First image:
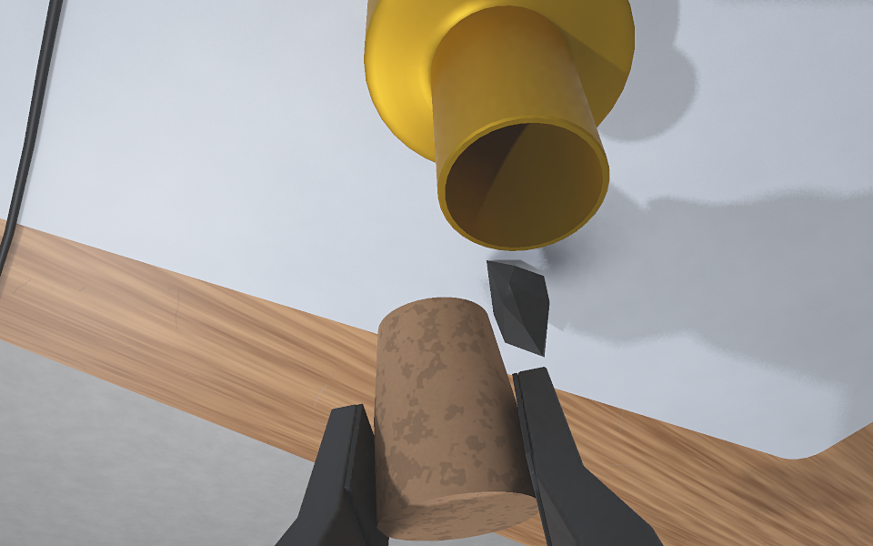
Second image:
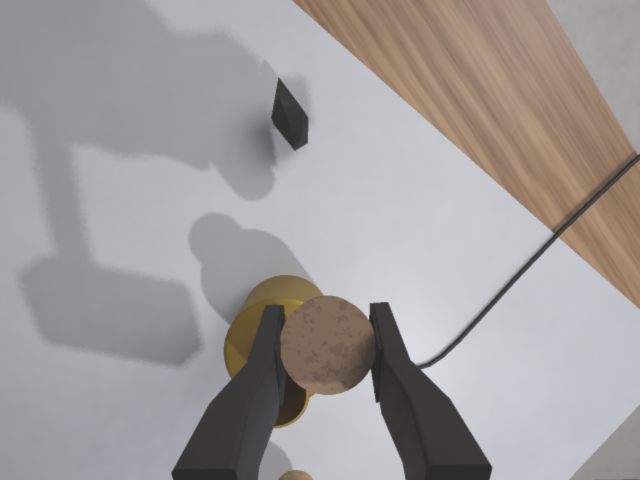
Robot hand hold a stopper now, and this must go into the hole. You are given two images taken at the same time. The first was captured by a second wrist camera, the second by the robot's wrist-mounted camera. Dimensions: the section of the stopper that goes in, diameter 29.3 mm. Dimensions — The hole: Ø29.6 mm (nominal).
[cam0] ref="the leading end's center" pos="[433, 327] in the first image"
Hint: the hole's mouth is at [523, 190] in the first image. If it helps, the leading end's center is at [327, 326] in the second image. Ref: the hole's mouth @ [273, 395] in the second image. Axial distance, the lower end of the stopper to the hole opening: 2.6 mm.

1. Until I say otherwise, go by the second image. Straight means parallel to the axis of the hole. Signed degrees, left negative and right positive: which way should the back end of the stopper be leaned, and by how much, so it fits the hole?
+3°

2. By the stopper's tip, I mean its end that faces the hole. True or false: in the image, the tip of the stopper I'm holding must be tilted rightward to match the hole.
False

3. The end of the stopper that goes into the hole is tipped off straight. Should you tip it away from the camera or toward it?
toward

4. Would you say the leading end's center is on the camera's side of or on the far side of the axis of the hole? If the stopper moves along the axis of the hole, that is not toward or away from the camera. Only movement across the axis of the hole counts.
camera's side

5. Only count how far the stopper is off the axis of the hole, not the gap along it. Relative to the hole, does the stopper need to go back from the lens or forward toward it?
Back from the lens, 33 mm.

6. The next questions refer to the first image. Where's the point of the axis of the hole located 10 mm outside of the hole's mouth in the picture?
[530, 225]

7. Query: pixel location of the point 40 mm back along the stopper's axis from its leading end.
[458, 510]

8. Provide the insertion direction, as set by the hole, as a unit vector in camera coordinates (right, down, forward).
[-0.04, -0.71, 0.70]

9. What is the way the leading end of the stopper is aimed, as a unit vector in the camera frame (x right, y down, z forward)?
[-0.12, -0.82, 0.56]

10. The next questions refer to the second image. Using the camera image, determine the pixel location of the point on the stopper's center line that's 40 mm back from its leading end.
[327, 344]

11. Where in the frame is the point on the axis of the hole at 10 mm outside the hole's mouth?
[270, 407]

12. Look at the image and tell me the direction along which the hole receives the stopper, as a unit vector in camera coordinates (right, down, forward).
[-0.03, -0.12, 0.99]

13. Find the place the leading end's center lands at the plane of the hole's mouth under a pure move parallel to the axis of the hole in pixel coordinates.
[327, 324]

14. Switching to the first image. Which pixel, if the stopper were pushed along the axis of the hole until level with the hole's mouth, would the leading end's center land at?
[433, 318]
